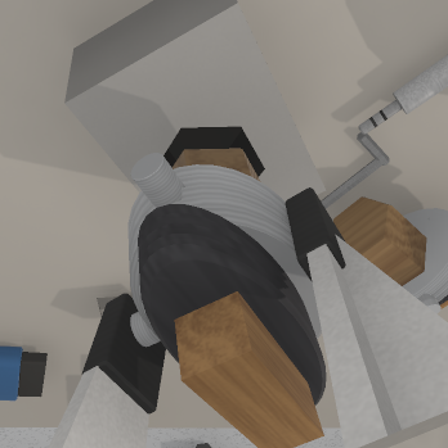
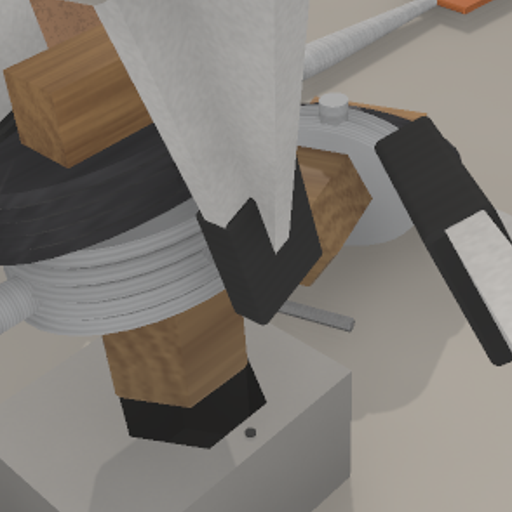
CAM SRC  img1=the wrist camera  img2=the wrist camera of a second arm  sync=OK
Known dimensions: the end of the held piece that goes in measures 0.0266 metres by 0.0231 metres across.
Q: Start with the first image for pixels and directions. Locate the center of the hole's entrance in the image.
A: [209, 170]
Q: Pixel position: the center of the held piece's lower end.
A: [210, 188]
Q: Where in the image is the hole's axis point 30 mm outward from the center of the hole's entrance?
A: [226, 249]
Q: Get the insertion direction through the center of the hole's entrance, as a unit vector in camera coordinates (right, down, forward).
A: [-0.16, -0.69, 0.71]
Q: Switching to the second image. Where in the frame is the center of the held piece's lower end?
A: [174, 358]
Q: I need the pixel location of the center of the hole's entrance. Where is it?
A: [189, 391]
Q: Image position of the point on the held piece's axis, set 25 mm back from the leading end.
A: [155, 244]
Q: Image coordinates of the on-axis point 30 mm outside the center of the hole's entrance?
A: [171, 263]
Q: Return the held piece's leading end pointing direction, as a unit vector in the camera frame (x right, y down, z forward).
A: [0.12, 0.76, 0.64]
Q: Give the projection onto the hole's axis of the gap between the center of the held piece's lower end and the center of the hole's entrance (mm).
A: 10.1
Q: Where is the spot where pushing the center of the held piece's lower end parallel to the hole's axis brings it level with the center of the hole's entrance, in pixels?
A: [180, 398]
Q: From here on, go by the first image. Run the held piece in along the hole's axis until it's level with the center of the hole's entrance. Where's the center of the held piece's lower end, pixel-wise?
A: [205, 164]
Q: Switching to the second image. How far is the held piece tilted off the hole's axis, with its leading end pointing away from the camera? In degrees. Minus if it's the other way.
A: -1
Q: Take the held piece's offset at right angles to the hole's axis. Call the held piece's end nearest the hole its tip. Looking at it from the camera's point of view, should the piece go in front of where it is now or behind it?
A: behind
